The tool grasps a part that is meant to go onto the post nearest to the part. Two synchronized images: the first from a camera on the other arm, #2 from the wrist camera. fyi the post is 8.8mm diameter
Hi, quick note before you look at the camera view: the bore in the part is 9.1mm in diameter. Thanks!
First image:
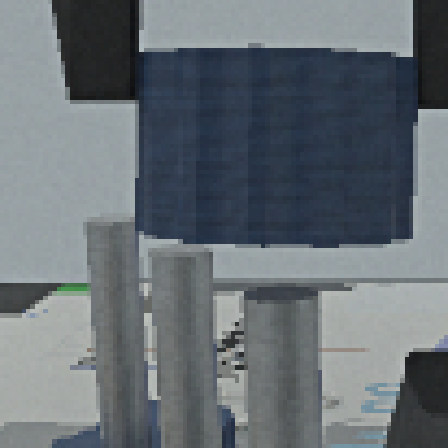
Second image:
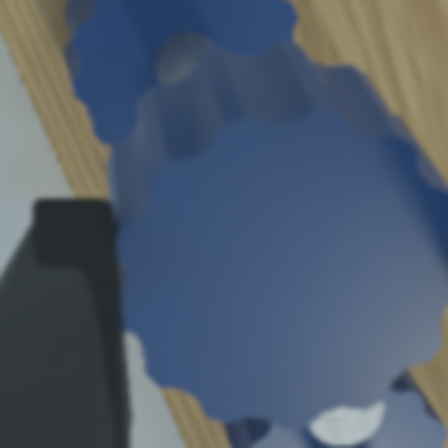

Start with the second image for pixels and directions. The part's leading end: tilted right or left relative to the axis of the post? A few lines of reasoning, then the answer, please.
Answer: Leading end at x=258, y=191
20 mm back along its center line: x=288, y=277
If it were straight, that would be at x=301, y=262
The difference has a component of 12.4 px left
At about 11.18 px/mm, that's 12.4 / 11.18 = 1.1 mm
Its tail end leans asin(1.1 / 20) = 3° that way, so its leading end points right
So: right

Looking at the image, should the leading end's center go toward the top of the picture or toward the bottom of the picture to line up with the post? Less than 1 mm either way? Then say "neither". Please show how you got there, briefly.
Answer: Leading end at x=258, y=191, post at x=243, y=150
Gap along the axis ≈ 6.6 mm
Pushed straight on, it lands at x=246, y=172
Its miss has a component of 22.2 px toward the bottom of the picture
Scale that way ≈ 9.0 px/mm
Offset = 22.2 / 9.0 = 2.5 mm
So: up

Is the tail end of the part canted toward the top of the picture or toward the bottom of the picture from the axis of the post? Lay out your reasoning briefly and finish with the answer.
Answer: Leading end at x=258, y=191
20 mm back along its center line: x=288, y=277
If it were straight, that would be at x=301, y=262
The difference has a component of 14.9 px toward the bottom of the picture
At about 10.5 px/mm, that's 14.9 / 10.5 = 1.4 mm
Its tail end leans asin(1.4 / 20) = 4° that way, so its leading end points toward the top of the picture
So: down

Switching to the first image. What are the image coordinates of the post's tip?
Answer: x=280, y=293

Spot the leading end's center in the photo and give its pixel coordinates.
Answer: x=274, y=232

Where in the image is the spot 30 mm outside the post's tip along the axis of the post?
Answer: x=270, y=28

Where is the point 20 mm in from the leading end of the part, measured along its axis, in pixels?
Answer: x=277, y=58

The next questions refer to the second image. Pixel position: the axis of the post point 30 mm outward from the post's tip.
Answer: x=307, y=250

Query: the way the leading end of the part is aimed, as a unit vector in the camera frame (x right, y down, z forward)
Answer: [0.02, -0.43, 0.90]

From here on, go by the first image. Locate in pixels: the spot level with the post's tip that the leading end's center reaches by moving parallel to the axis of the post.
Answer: x=276, y=289
